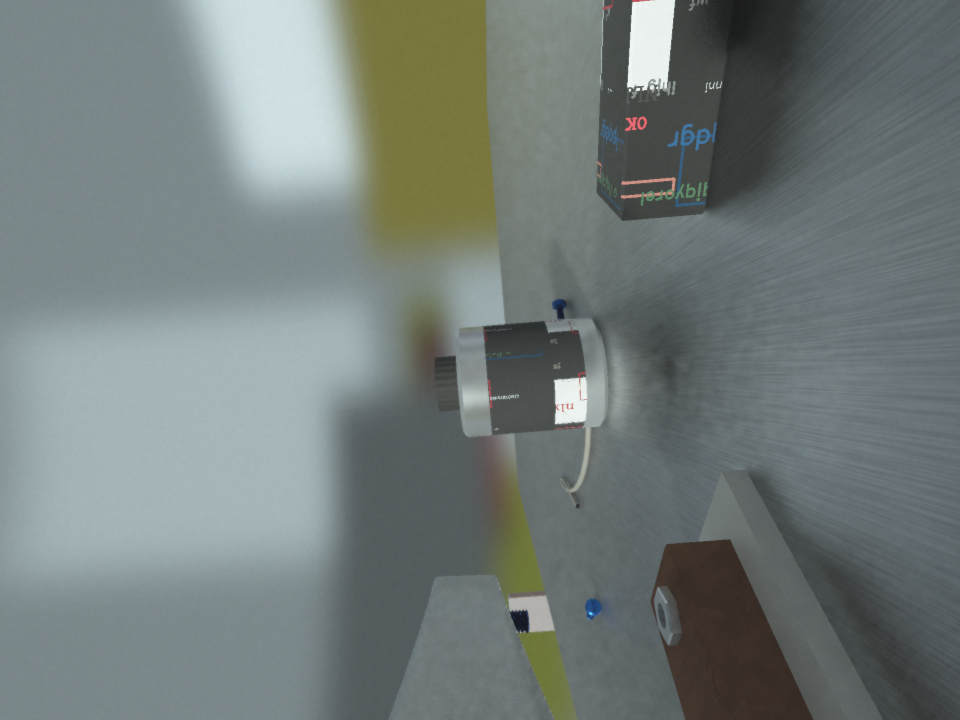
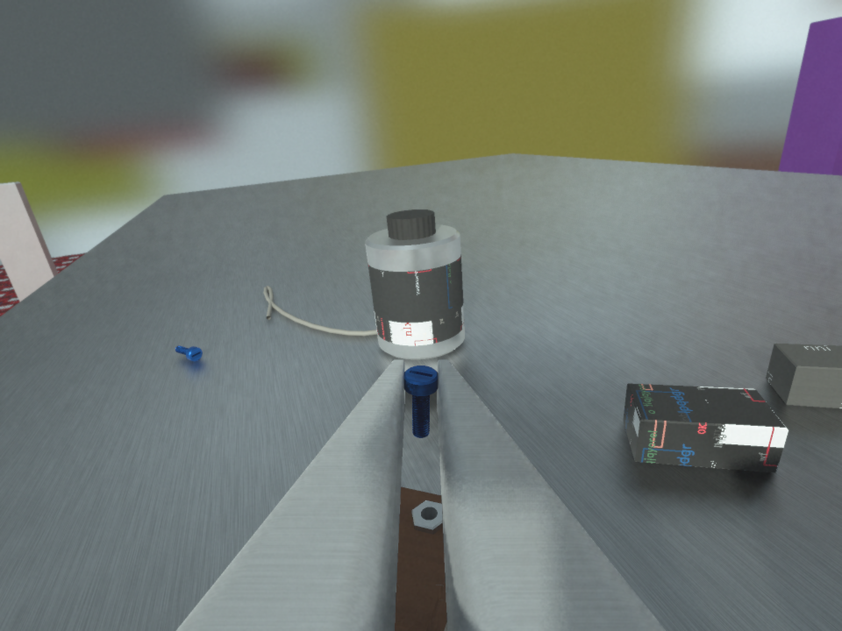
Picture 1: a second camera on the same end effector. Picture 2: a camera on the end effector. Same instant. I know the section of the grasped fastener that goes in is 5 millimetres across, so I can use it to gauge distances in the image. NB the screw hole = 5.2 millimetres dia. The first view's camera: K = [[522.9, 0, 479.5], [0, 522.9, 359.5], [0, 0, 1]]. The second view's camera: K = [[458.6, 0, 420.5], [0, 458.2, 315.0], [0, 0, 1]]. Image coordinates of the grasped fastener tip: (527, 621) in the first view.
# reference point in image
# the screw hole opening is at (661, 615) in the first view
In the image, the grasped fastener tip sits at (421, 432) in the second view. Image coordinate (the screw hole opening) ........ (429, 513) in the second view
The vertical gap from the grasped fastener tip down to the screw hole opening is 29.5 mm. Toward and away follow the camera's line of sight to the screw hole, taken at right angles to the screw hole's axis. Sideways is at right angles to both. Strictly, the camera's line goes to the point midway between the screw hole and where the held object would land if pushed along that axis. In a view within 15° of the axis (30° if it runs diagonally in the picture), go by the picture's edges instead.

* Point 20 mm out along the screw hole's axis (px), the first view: (571, 622)
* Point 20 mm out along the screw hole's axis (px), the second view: (424, 462)
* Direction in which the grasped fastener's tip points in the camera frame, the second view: [0.00, 0.91, 0.43]
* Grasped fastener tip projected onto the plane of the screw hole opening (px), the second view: (428, 510)
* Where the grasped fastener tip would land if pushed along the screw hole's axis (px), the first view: (659, 611)
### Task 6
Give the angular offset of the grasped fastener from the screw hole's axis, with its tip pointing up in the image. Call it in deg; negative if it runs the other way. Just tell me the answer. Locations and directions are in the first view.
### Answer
-2
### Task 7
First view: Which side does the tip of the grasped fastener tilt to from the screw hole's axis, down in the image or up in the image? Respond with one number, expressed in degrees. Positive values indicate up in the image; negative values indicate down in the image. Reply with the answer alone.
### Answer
-2
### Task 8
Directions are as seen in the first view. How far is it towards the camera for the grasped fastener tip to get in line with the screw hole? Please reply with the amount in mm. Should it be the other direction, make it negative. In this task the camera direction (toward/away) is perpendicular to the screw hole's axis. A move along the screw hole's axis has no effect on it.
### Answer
1.0
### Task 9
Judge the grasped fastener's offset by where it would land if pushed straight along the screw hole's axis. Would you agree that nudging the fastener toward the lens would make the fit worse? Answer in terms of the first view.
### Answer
No
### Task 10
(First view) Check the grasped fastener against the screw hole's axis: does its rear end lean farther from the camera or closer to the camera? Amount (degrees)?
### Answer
Closer, 5°
